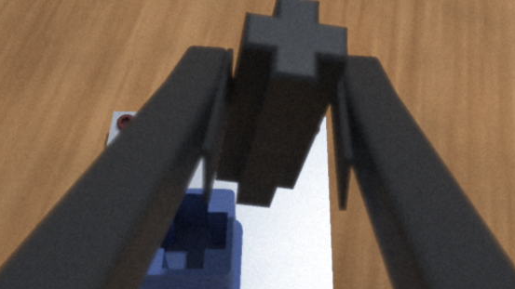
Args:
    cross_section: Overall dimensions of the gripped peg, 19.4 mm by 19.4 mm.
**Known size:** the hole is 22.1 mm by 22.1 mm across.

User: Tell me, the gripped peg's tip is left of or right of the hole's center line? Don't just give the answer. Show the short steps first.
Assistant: Bottom at [255, 171], hole at [186, 229]
Gap along the axis ≈ 25.2 mm
Pushed straight in, it lands at [254, 216]
Its miss has a component of 69.3 px right
Scale that way ≈ 3.65 px/mm
Offset = 69.3 / 3.65 = 19.0 mm
So: right
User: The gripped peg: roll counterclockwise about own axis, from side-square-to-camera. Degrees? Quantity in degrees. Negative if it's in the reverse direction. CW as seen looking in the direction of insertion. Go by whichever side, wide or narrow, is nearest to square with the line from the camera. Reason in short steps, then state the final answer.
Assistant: Across its bottom, its midline runs from [219, 167] to [290, 175]
Square to the camera, that would run from [221, 161] to [289, 181]
So it's rolled about 11° counterclockwise
So: 11
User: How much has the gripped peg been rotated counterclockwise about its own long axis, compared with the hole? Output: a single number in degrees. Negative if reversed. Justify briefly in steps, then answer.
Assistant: Across its bottom, its midline runs from [219, 167] to [290, 175]
Matched to the hole, that would run from [219, 168] to [290, 174]
So it's rolled about 2° clockwise
So: -2
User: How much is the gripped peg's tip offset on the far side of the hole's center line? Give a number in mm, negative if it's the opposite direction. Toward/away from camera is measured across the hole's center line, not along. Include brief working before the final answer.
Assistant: Bottom at [255, 171], hole at [186, 229]
Gap along the axis ≈ 25.2 mm
Pushed straight in, it lands at [254, 216]
Its miss has a component of 6.3 px farther from the camera
Scale that way ≈ 3.34 px/mm
Offset = 6.3 / 3.34 = 1.9 mm
So: 1.9
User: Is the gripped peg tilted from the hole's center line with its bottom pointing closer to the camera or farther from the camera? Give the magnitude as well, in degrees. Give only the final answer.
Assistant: farther, 4 degrees
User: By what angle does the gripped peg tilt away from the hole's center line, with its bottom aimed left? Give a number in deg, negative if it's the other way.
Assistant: 7
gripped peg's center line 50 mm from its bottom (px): [291, 53]
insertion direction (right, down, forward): [-0.05, 0.62, 0.78]
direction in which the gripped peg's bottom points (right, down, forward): [-0.18, 0.57, 0.80]
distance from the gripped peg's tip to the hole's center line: 19.1 mm
